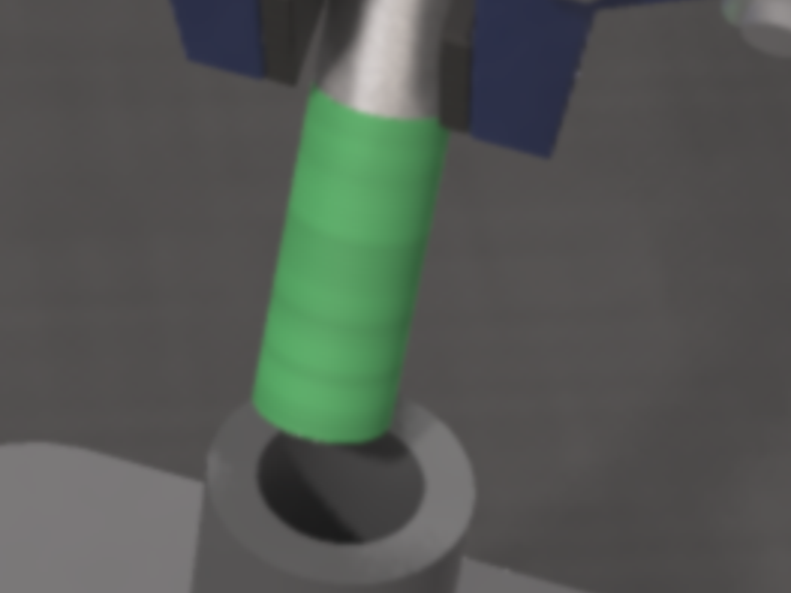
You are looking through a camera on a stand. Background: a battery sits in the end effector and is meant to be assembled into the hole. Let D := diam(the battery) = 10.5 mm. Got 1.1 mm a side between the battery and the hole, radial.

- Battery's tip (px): (321, 413)
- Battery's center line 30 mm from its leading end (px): (393, 42)
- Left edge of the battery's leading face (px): (254, 400)
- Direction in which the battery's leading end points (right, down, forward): [-0.17, 0.91, 0.38]
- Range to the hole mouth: 30.0 cm
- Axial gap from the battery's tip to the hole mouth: 4 mm
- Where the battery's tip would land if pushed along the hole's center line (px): (315, 446)

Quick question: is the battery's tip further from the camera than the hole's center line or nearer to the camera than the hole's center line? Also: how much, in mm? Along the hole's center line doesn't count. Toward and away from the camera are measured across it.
Further, 3 mm

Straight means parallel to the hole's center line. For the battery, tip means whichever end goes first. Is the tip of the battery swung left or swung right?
It's swung left.

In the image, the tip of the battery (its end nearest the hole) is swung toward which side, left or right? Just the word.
left

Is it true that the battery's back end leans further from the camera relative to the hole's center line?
Yes
